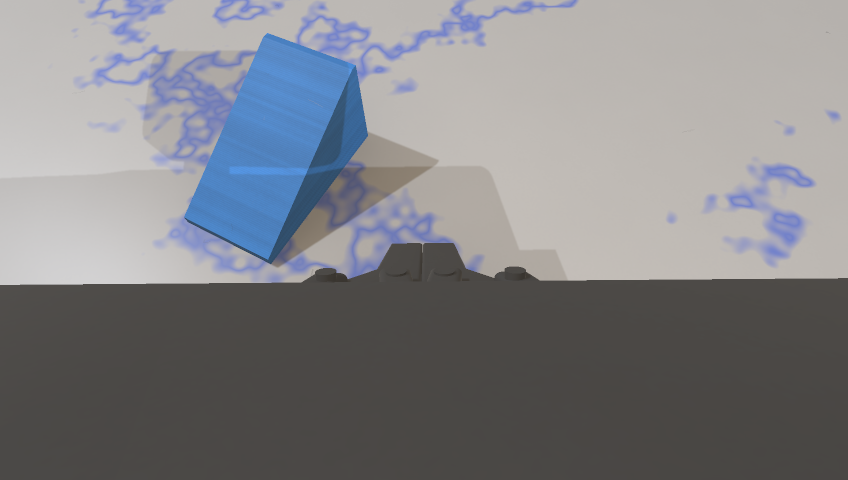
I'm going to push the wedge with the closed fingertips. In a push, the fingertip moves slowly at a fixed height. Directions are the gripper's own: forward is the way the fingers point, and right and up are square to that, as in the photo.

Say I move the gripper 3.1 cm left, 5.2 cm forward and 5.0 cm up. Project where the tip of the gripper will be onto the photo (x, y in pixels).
[336, 84]

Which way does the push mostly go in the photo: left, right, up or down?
up

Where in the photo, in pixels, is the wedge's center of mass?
[288, 139]

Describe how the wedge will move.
It slides, and turns counterclockwise by about 25° (seen from above).
